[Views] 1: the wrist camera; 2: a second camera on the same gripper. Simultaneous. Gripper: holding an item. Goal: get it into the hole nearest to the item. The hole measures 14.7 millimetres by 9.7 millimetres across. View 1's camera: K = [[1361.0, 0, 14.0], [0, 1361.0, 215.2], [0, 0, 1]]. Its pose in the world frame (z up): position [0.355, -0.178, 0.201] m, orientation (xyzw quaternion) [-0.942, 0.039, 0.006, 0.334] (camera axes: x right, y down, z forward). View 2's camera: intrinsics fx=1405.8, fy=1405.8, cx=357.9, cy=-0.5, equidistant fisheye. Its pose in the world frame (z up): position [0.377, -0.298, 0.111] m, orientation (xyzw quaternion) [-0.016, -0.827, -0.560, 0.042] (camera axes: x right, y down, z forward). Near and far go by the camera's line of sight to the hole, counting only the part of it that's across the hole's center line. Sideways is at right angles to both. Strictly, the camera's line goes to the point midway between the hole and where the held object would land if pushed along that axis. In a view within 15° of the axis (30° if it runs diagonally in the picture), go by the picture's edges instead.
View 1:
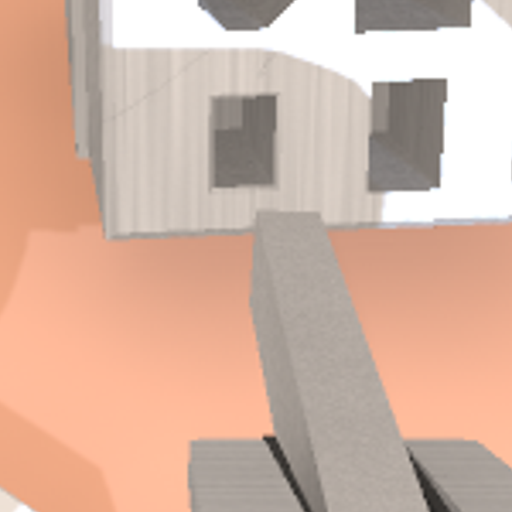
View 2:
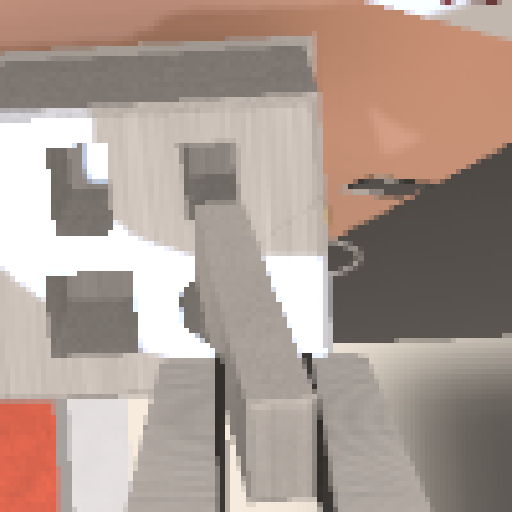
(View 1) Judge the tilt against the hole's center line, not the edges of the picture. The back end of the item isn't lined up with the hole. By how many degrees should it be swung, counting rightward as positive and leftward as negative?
+4°

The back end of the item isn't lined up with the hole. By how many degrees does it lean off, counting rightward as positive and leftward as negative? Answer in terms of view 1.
-4°

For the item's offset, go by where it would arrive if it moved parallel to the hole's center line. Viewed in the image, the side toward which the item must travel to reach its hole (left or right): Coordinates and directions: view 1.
Right

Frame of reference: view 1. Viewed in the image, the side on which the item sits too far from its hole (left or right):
Left

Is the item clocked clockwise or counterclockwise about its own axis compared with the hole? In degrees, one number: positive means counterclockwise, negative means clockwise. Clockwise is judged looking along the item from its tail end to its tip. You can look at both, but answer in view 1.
-3
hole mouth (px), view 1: (244, 143)
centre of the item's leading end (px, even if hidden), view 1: (283, 256)
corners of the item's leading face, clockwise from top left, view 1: (260, 213), (313, 214), (306, 298), (254, 296)
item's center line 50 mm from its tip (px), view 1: (337, 457)
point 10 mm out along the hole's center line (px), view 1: (256, 163)
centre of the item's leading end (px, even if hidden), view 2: (218, 239)
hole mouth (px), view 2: (209, 183)
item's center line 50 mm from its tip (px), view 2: (254, 358)
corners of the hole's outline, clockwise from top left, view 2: (181, 147), (232, 144), (237, 218), (187, 221)
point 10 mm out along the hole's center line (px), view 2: (209, 198)
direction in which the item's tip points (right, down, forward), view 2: [-0.18, -0.15, 0.97]
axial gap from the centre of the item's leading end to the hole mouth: 41.2 mm
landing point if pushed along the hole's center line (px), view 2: (218, 171)
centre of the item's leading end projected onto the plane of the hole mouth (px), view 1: (233, 157)
